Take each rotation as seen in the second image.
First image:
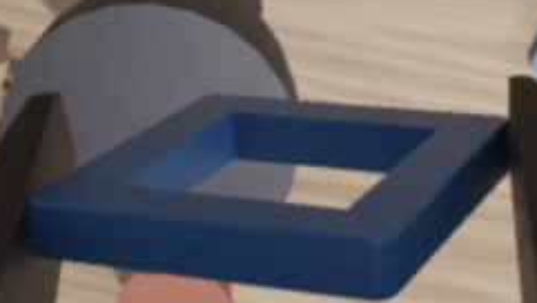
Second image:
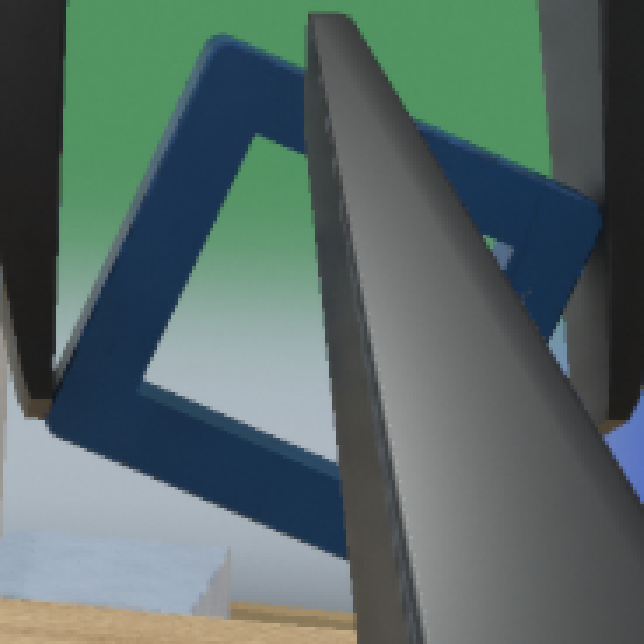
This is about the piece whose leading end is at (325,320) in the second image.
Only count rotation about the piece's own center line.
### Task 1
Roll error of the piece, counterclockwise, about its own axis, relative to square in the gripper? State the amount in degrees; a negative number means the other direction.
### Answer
-21
